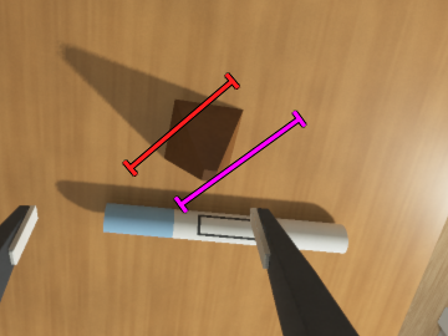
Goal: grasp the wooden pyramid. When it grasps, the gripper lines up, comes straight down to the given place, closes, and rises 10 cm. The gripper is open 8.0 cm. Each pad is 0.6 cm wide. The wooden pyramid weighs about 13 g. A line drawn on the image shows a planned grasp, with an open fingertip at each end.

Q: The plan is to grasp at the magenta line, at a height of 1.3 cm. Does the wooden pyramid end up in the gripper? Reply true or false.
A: false
